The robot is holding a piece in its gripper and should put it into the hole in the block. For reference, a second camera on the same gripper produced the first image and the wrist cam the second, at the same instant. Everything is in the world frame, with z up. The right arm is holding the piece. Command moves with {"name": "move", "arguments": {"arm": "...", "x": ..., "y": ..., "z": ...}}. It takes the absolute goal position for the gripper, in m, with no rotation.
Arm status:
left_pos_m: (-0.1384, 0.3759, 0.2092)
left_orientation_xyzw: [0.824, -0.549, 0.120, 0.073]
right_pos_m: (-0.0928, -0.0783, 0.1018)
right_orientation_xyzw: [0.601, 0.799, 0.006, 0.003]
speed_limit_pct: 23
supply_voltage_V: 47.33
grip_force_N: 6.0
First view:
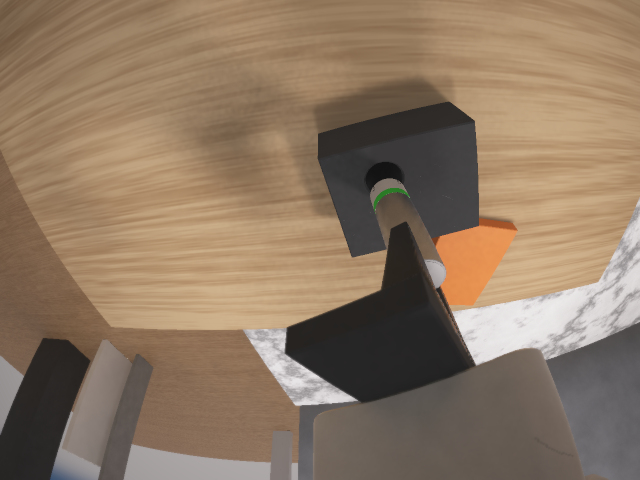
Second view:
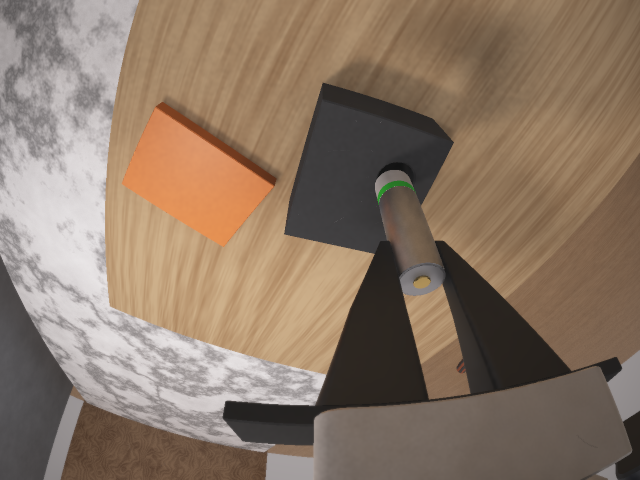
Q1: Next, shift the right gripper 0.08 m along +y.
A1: {"name": "move", "arguments": {"arm": "right", "x": -0.0928, "y": 0.0017, "z": 0.1018}}

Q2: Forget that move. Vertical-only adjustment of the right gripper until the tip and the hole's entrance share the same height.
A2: {"name": "move", "arguments": {"arm": "right", "x": -0.0928, "y": -0.0783, "z": 0.0922}}
